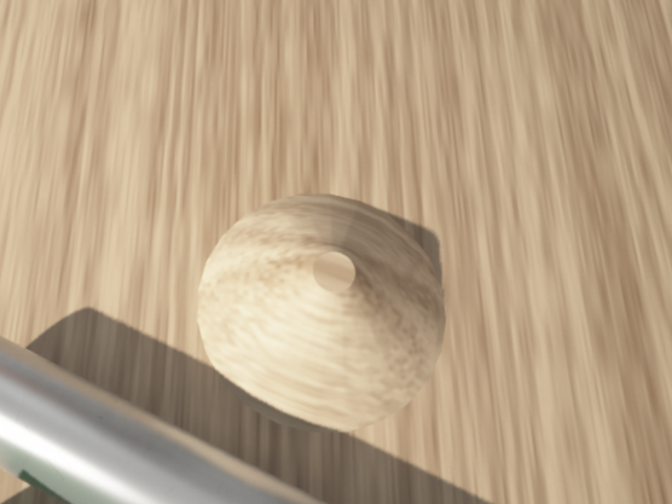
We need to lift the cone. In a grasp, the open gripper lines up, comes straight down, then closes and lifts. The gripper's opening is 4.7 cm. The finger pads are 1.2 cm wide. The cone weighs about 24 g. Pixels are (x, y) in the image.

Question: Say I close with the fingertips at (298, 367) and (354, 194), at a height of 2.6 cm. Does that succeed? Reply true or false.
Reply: false
